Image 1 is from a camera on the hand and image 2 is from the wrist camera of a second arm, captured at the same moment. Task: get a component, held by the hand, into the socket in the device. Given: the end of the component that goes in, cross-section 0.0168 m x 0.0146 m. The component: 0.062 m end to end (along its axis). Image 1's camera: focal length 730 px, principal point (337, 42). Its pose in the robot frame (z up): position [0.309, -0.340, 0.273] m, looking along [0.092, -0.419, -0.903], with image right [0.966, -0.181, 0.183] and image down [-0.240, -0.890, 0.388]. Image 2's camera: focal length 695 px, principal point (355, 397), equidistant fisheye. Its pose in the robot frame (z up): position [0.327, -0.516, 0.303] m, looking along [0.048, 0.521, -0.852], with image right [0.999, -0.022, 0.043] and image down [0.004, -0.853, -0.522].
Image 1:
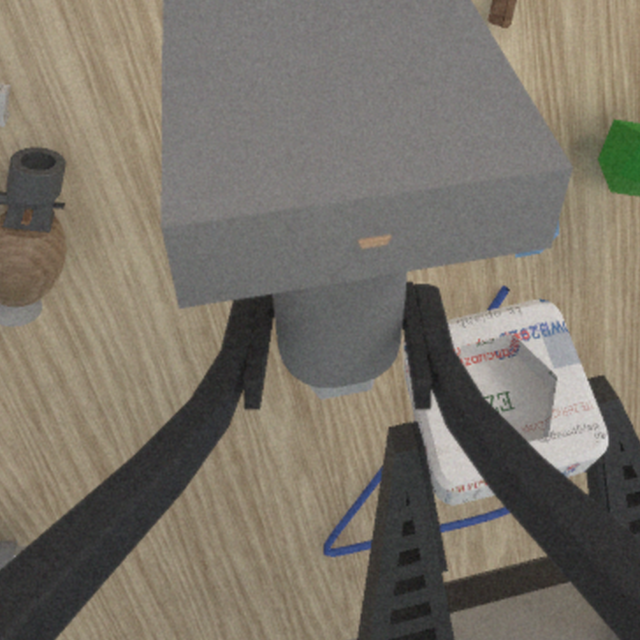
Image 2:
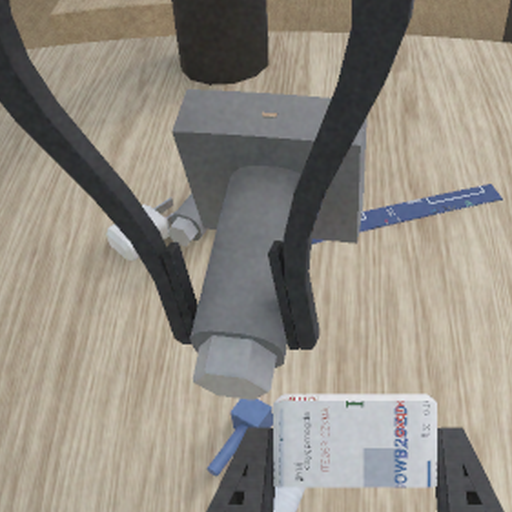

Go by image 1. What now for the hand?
Swing the component's rear end 4° to the left and 15° toward the bottom of the picture, pivoting on its tip. Move the component 27 mm to the right and 5 mm toward the bottom of the picture. Then guide it straight in.
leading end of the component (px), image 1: (337, 355)
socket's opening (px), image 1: (503, 389)
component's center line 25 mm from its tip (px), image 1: (337, 263)
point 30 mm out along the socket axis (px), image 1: (524, 334)
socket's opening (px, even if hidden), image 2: (355, 399)
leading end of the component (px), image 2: (230, 387)
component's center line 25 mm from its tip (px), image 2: (252, 280)
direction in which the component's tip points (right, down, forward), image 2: [-0.13, 0.94, -0.32]
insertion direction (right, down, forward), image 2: [0.00, 1.00, -0.08]
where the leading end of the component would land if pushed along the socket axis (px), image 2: (230, 403)
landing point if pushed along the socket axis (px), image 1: (339, 361)
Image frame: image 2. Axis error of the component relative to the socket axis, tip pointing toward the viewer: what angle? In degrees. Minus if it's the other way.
13
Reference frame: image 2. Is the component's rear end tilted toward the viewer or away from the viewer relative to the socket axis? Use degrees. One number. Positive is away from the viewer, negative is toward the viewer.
13
